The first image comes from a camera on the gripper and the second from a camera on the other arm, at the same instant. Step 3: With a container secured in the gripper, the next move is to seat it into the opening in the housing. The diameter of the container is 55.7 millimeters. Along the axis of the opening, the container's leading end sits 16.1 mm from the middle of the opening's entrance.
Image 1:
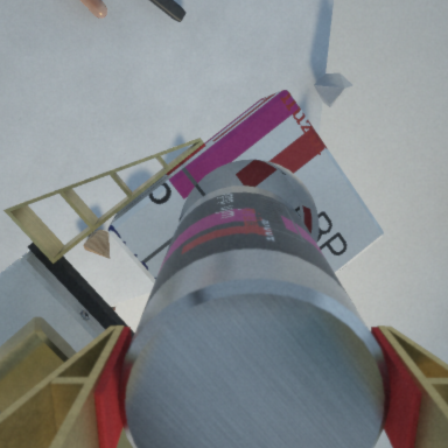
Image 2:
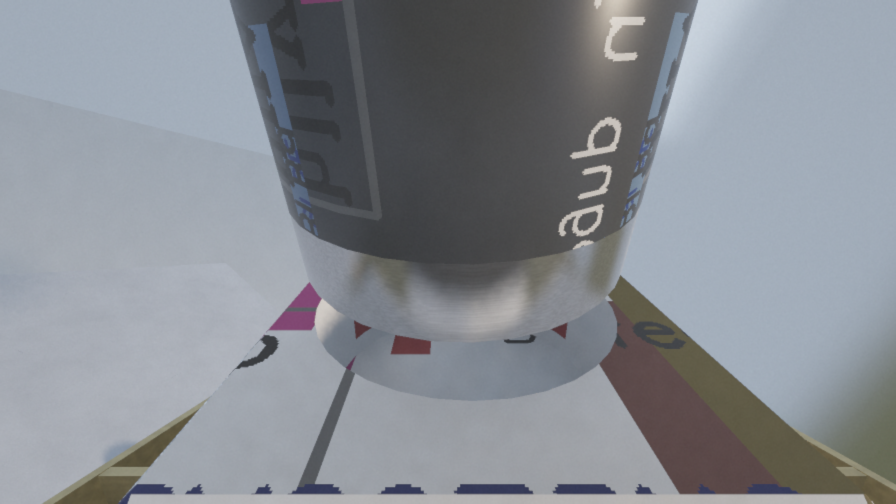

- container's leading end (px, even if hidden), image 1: (240, 251)
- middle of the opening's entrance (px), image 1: (250, 231)
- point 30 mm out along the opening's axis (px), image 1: (267, 249)
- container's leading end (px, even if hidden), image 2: (461, 242)
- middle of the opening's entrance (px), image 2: (463, 296)
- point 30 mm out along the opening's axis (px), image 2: (465, 162)
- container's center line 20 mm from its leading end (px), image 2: (460, 134)
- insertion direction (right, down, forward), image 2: [0.00, 0.94, 0.35]
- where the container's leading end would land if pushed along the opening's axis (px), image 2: (460, 316)
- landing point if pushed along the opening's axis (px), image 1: (233, 242)

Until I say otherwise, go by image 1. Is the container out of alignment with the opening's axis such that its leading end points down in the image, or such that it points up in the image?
up

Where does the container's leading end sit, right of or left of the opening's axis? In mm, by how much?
7.6 mm left

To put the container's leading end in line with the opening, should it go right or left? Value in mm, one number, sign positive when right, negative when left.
7.6

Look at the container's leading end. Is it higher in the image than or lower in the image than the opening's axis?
lower

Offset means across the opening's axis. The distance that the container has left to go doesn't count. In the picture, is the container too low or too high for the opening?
It's too low in the picture.

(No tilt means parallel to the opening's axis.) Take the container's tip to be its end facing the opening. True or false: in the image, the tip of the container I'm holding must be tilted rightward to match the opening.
False

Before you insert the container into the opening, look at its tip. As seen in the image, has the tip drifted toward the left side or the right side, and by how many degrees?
The right side, 9 degrees

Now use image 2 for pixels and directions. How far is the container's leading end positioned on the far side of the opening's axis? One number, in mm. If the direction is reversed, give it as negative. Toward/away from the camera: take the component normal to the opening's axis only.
-8.7

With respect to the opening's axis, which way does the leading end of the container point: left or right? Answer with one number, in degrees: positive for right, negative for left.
1
